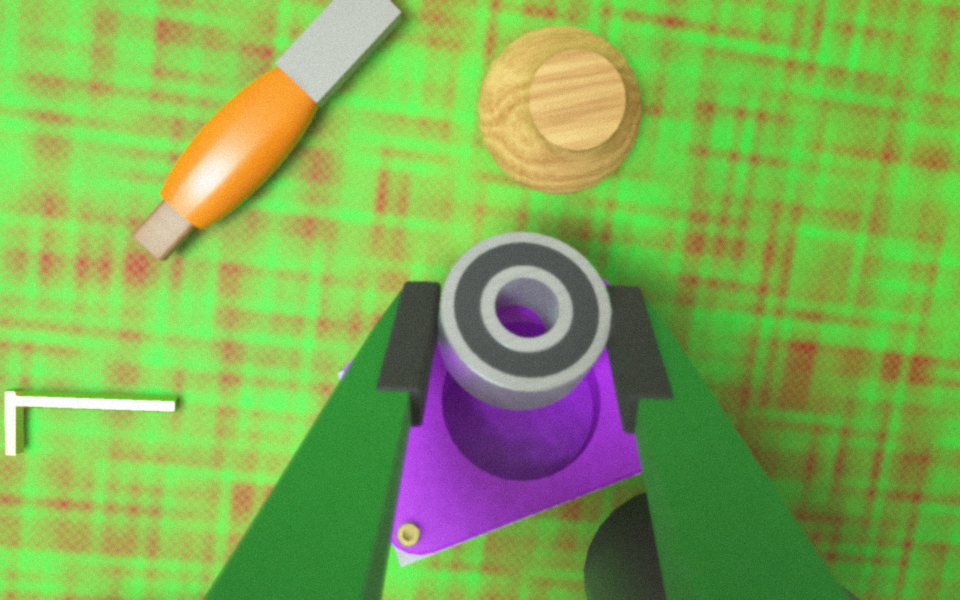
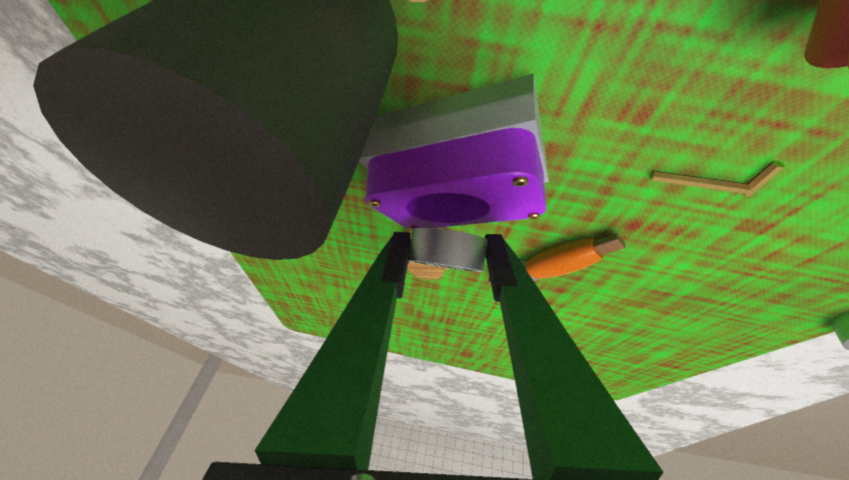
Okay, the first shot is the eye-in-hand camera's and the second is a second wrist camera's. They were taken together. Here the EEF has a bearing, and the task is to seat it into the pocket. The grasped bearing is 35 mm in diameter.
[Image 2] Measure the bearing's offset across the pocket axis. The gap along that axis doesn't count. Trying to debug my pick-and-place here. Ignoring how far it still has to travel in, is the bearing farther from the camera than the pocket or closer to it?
Farther
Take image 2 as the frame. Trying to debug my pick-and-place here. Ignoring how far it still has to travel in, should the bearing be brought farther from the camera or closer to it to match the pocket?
Closer
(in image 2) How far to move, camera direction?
13.8 mm toward the camera.
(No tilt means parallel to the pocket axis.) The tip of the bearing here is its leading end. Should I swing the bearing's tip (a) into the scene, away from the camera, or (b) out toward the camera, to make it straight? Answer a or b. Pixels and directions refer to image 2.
a
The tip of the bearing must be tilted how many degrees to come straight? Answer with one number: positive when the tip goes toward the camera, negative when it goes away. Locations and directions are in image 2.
-9°
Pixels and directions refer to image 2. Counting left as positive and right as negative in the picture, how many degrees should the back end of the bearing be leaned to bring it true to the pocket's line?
-7°
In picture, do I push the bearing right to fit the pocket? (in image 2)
No
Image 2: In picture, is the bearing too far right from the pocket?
Yes
